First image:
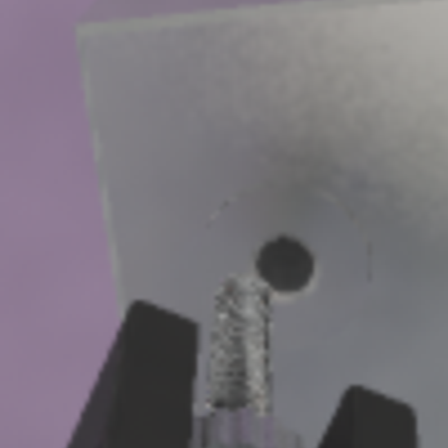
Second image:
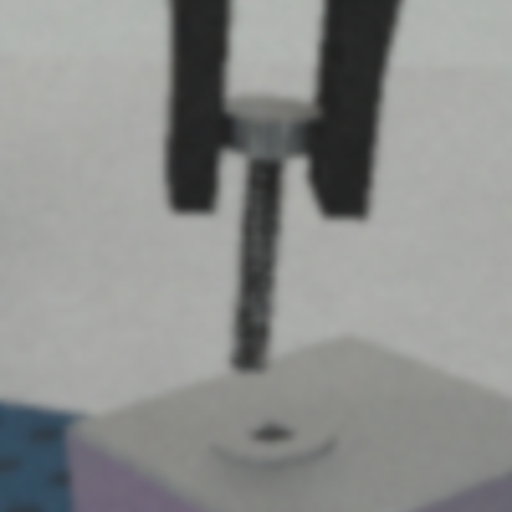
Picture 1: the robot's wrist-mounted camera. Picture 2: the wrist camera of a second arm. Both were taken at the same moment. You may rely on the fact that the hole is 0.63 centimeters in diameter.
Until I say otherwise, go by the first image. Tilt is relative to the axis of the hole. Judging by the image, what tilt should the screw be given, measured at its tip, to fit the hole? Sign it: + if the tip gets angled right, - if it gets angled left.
7°
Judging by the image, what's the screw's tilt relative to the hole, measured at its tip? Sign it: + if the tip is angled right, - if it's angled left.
-7°
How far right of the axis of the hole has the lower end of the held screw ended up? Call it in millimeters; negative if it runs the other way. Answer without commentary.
-3
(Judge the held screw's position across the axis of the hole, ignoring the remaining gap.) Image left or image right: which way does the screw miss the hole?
Image left
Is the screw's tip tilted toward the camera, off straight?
Yes.
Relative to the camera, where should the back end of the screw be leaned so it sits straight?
Toward the camera
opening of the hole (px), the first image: [284, 268]
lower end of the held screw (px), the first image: [243, 297]
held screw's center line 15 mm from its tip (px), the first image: [239, 373]
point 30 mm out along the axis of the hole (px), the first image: [248, 389]
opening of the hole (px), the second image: [272, 431]
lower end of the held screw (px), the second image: [248, 367]
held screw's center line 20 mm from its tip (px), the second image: [259, 236]
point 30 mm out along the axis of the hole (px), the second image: [261, 236]
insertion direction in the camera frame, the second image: [0.08, 0.93, 0.36]
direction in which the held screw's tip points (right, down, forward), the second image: [-0.06, 0.92, 0.40]
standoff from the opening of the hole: 11 mm
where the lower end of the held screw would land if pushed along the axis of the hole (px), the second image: [252, 433]
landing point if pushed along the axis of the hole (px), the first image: [256, 259]
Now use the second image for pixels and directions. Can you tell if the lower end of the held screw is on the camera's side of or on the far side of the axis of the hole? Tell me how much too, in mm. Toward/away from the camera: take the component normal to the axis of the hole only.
1 mm to the camera's side
